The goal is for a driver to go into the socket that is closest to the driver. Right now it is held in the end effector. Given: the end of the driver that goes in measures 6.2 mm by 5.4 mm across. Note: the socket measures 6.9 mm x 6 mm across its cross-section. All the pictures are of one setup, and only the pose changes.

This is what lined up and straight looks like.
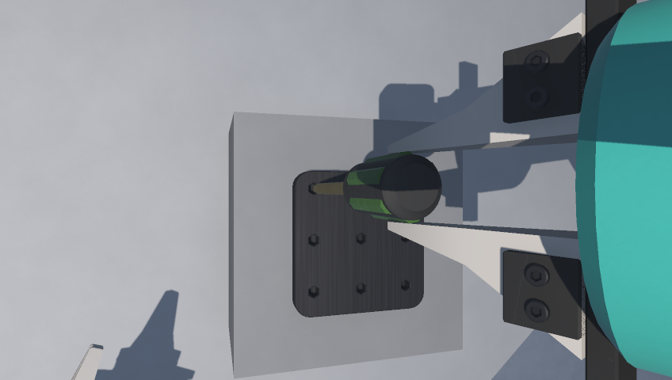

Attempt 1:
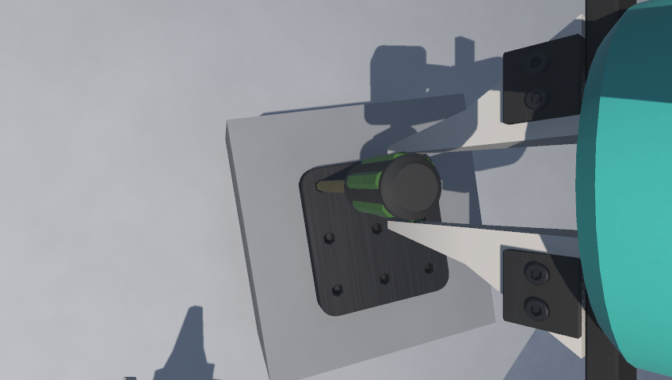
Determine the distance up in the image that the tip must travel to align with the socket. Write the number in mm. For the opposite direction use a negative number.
0
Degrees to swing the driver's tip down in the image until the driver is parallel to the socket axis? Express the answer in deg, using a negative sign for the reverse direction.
1
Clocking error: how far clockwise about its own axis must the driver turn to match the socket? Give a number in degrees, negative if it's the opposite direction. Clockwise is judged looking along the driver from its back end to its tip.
0
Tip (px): [321, 186]
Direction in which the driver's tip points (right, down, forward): [-0.27, -0.01, 0.96]

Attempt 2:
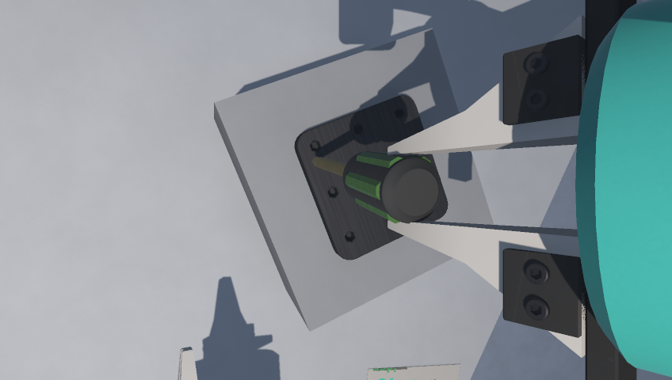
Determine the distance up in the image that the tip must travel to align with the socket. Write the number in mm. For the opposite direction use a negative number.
10
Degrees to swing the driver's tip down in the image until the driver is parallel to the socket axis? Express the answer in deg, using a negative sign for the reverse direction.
4
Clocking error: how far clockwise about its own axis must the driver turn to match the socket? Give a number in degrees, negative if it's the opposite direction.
1
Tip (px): [316, 161]
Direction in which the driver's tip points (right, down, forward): [-0.29, -0.14, 0.95]

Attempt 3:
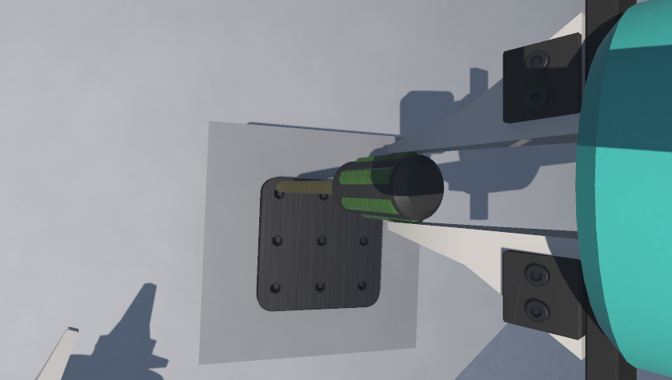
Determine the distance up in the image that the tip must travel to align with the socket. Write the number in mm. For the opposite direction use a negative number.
-4
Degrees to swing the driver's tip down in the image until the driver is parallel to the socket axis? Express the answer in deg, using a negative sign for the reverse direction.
0
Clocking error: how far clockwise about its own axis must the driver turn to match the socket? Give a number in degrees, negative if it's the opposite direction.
2
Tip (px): [280, 186]
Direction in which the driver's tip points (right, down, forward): [-0.48, -0.01, 0.88]

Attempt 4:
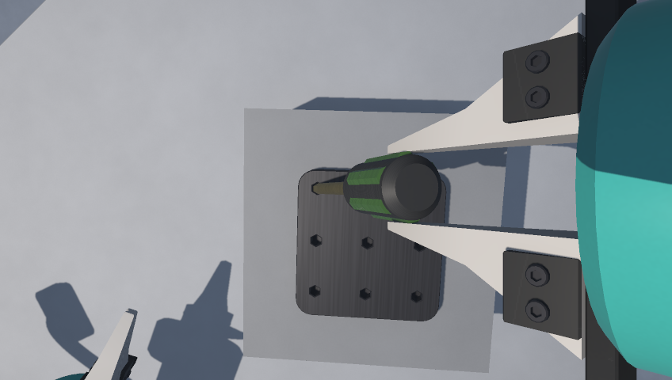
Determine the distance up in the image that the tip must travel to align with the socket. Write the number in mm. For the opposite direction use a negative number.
0
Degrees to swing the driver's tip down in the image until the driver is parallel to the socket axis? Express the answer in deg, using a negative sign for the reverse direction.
-7
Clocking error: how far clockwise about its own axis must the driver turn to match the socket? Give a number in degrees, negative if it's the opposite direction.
1
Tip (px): [317, 188]
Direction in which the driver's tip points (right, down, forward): [-0.28, 0.00, 0.96]

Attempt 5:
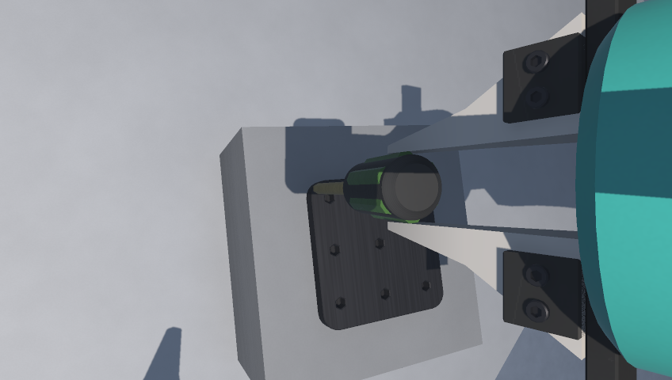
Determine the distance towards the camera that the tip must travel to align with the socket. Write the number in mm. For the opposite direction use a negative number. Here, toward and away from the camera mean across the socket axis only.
-8
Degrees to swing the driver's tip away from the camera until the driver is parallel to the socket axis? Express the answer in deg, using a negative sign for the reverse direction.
-8
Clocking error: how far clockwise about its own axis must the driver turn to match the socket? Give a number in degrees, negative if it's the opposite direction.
-5
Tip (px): [317, 188]
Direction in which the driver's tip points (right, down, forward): [-0.28, 0.00, 0.96]

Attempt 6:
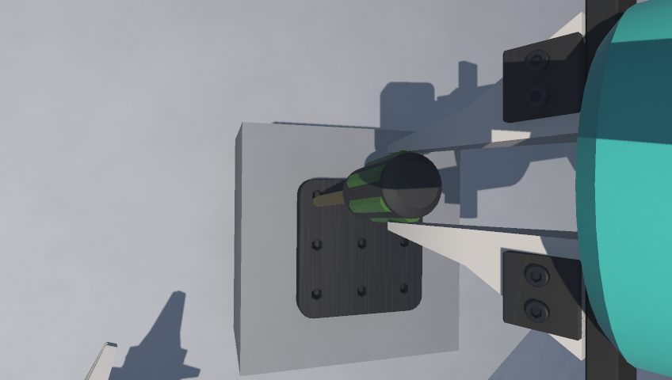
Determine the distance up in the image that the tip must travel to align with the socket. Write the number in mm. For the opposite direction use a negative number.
3
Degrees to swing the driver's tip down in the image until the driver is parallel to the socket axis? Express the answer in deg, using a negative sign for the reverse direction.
-4
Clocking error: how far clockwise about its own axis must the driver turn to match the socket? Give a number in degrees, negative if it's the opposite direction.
-2
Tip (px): [317, 201]
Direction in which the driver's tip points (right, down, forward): [-0.29, 0.07, 0.96]
